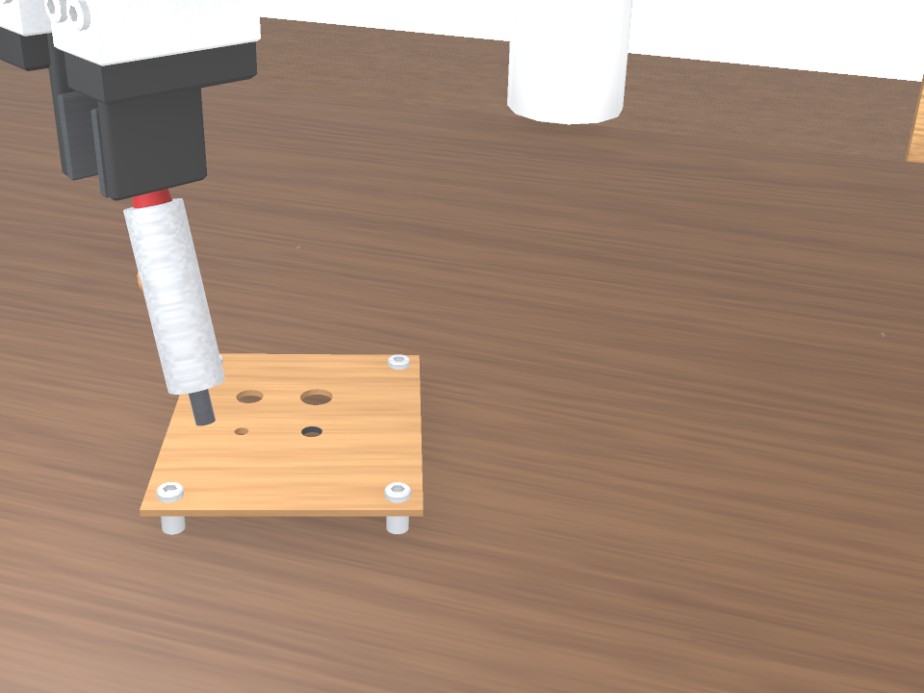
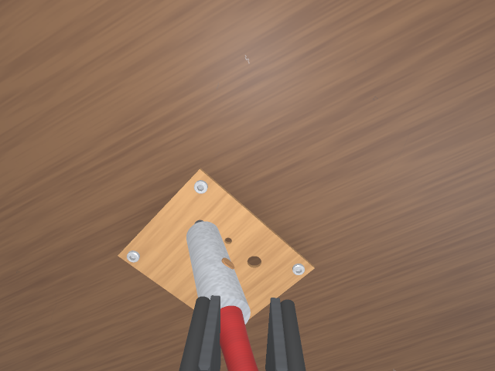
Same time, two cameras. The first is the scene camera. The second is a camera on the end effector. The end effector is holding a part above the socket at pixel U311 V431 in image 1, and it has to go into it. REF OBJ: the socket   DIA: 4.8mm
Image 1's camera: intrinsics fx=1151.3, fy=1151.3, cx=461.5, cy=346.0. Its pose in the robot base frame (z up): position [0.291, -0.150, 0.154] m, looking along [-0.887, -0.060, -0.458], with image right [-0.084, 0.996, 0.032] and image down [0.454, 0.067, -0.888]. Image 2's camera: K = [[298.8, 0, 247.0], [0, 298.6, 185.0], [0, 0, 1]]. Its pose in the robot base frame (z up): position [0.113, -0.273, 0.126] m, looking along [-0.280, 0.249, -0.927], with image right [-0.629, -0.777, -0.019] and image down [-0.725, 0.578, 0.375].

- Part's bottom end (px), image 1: (205, 422)
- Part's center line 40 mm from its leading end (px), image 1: (162, 243)
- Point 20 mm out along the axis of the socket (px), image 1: (309, 357)
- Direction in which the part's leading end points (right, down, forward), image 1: [0.17, 0.96, 0.24]
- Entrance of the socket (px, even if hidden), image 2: (204, 262)
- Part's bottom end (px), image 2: (199, 224)
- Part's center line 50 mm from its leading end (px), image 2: (228, 323)
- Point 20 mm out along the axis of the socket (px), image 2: (197, 292)
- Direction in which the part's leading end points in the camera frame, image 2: [-0.29, -0.38, 0.88]
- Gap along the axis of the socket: 13 mm
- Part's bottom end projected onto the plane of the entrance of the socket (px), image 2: (204, 209)
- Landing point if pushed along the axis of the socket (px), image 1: (210, 474)

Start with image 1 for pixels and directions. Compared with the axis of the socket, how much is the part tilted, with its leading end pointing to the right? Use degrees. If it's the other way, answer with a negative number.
9

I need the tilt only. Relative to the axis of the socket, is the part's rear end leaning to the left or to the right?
Left

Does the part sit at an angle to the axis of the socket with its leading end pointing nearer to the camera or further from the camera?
Nearer

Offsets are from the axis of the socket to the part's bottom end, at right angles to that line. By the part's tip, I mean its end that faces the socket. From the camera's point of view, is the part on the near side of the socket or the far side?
The near side.

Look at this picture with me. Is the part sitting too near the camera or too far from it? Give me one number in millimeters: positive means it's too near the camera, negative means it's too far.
+15 mm

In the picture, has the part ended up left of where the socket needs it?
Yes

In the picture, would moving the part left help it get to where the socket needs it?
No

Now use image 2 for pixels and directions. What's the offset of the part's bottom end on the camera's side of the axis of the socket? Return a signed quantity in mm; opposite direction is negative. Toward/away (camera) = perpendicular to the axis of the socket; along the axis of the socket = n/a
27

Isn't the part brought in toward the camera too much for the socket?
Yes
